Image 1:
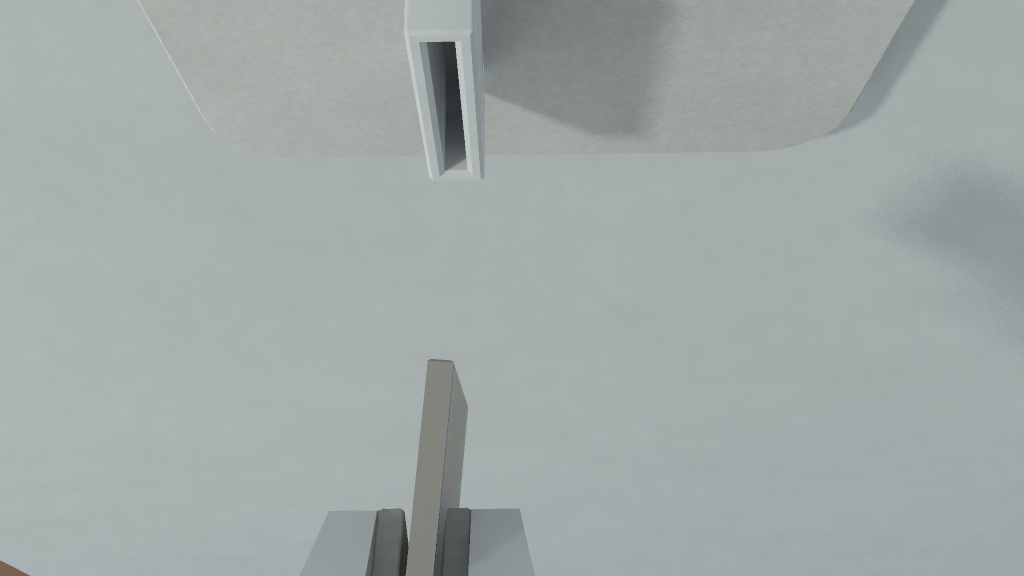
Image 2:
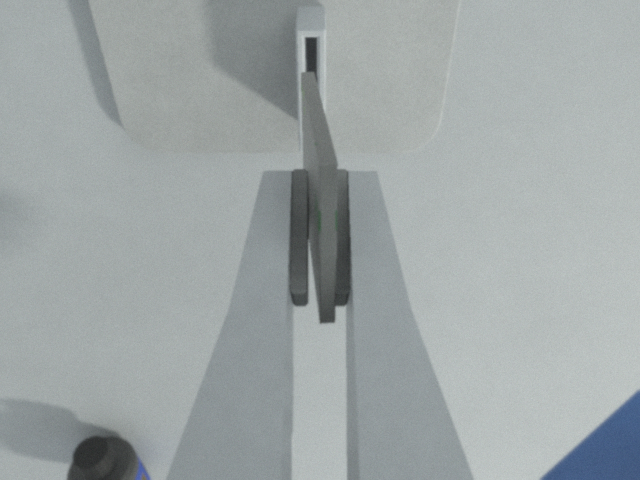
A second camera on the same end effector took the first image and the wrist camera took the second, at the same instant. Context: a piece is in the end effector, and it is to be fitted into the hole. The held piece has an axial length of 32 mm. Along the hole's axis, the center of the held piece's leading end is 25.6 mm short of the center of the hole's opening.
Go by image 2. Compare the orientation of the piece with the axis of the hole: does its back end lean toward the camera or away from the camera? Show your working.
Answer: If it were straight, the piece would be seen about 30° from end-on
It's seen about 25° from end-on
Its back end leans 30 - 25 = 5° toward the camera, so its leading end points away from the camera
=> Toward
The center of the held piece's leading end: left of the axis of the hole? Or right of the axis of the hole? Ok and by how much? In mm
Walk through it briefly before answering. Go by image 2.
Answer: Leading end at (308, 141), hole at (311, 95)
Gap along the axis ≈ 25.6 mm
Pushed straight in, it lands at (310, 78)
Its miss has a component of 1.4 px left
Scale that way ≈ 4.77 px/mm
Offset = 1.4 / 4.77 = 0.3 mm
=> 0.3 mm left
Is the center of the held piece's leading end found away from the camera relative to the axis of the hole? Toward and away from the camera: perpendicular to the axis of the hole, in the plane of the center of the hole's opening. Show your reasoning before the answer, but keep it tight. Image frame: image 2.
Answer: Image 2: leading end at (308, 141), hole at (311, 95)
Image 1: leading end at (450, 384), hole at (449, 117)
Let g be the gap along the axis, d the offset away from image 2's camera, and s the offset to the right in image 2
s ≈ -0.3 mm
In image 2 it looks 7.6 mm out along the axis: 0.43 g + 0.9 d = 7.6
In image 1 it looks 24.1 mm out along the axis: 0.87 g - 0.5 d + 0.01 s = 24.1
Solving: g = 25.5 mm, d = -3.8 mm
=> No
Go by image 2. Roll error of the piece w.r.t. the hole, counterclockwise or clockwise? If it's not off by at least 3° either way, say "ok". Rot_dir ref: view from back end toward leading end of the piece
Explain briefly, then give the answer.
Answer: Across its leading end, its midline runs from (302, 142) to (314, 141)
Matched to the hole, that would run from (302, 142) to (314, 141)
So it's rolled about 0°
=> ok
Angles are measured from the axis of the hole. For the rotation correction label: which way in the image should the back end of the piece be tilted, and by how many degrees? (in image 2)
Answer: Left, 5°
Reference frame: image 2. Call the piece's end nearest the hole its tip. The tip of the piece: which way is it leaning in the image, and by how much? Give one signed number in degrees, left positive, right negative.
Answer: 5°
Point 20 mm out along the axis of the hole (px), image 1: (447, 312)
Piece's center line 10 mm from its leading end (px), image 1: (440, 495)
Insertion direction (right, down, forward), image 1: [-0.01, -0.94, 0.35]
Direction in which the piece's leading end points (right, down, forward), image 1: [0.08, -0.96, 0.26]
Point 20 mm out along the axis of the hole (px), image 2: (310, 144)
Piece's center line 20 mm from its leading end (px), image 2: (319, 202)
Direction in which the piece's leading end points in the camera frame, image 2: [-0.09, -0.57, 0.82]
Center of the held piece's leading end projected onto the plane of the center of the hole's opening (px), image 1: (452, 136)
